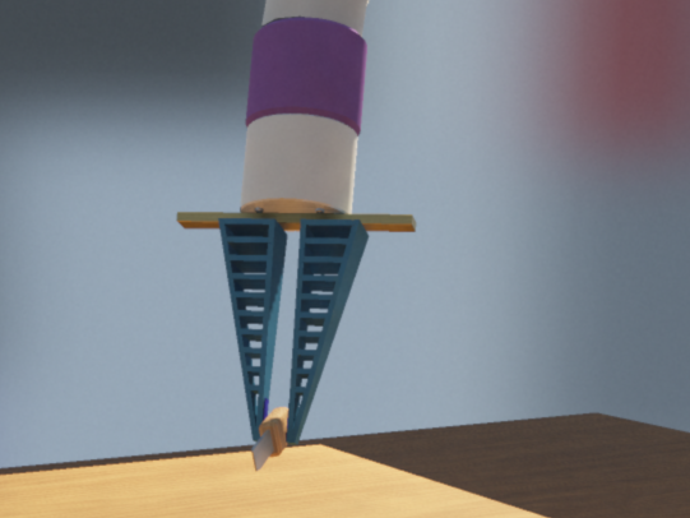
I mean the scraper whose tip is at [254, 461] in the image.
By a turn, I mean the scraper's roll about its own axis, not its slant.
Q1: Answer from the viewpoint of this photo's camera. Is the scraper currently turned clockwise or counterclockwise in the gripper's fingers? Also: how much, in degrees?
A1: 12 deg counterclockwise
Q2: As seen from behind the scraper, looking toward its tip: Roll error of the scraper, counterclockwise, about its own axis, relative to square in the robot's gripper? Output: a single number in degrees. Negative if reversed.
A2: -12
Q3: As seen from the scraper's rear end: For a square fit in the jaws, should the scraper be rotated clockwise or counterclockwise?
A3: Counterclockwise
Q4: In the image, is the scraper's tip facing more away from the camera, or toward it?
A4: Toward
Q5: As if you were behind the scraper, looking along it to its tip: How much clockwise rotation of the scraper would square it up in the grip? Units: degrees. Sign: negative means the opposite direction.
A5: -12
